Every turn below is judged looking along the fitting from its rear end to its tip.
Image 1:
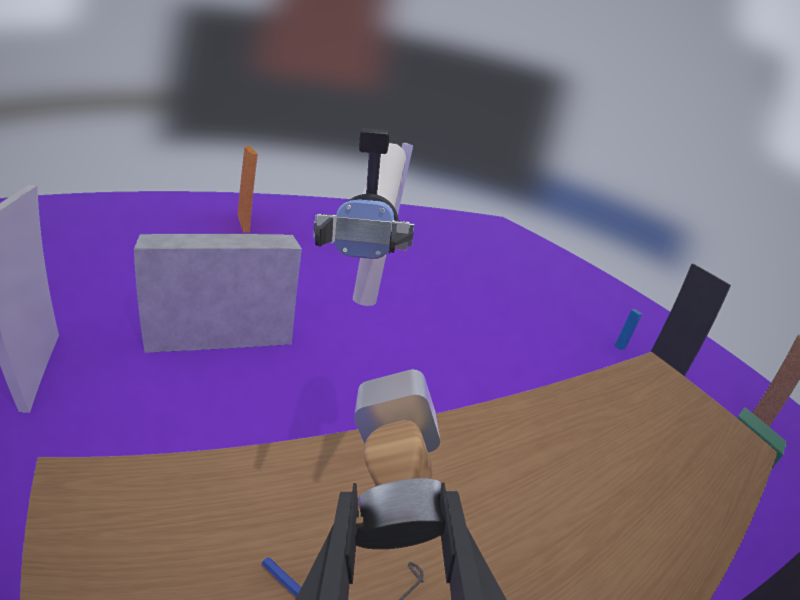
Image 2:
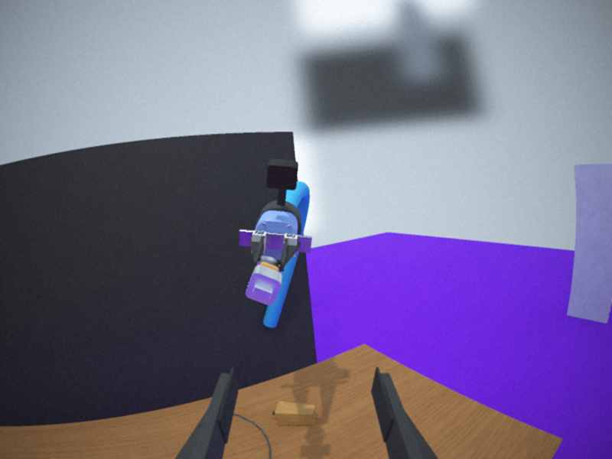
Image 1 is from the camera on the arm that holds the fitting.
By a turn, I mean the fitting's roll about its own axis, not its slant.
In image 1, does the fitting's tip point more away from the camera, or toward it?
Away
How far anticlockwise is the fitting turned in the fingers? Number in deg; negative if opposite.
17
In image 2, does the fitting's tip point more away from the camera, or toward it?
Toward
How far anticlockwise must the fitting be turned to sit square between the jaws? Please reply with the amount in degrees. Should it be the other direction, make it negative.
-17
